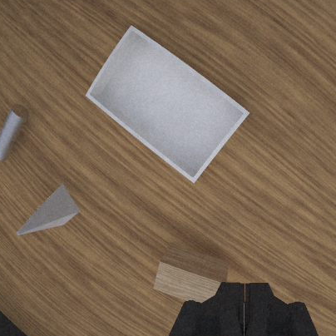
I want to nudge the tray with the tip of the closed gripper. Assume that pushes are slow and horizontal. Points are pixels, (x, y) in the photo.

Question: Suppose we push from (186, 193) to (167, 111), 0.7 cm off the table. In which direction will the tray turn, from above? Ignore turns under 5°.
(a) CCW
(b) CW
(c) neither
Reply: a
